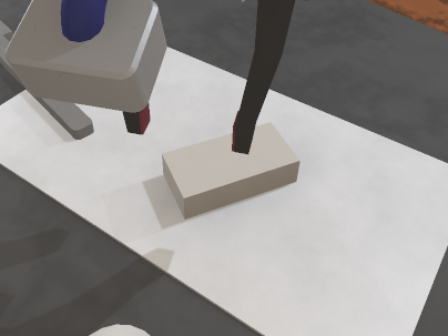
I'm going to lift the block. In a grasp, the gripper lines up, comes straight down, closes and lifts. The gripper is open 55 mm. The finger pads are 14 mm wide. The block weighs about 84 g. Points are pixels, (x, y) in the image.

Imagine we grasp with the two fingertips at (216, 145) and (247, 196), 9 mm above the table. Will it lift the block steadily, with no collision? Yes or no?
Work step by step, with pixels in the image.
Way in: clear.
The fingers overlap it by 14 mm from their tips.
Width at the pads: 44 mm
Once gripped, the pads press on it head-on.
Weight: about 84 g
Center of mass: (230, 167), 1 mm horizontally from the middle of where it's gripped
The pads can hold that.
Answer: Yes
